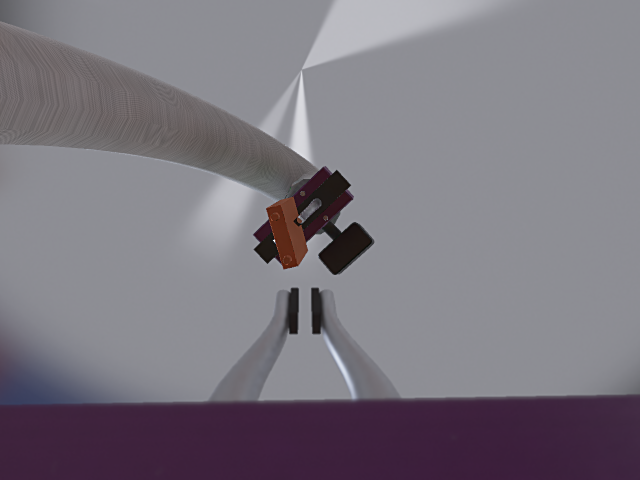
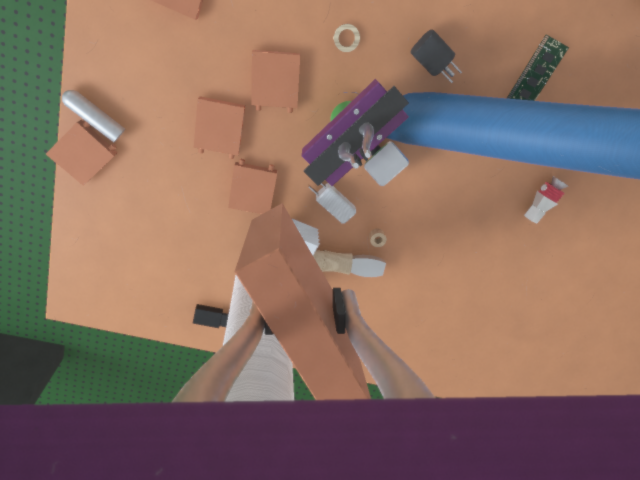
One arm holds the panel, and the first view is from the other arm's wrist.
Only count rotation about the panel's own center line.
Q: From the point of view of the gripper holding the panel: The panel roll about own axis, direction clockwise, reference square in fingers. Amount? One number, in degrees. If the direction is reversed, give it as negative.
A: -29

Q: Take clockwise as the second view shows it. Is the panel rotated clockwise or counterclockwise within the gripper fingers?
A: Counterclockwise

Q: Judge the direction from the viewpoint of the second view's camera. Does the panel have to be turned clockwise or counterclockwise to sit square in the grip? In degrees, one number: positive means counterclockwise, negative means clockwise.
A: -29

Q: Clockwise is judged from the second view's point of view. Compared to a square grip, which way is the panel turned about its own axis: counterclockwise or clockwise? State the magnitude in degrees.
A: Counterclockwise, 29 degrees
